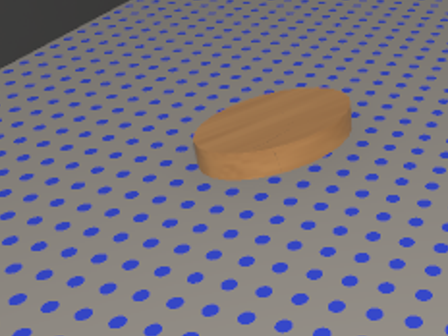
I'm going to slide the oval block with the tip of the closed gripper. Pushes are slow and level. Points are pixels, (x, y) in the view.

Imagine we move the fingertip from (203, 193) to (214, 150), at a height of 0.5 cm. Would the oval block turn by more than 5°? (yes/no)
yes

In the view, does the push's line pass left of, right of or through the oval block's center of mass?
Left of it

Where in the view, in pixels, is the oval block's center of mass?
(276, 130)
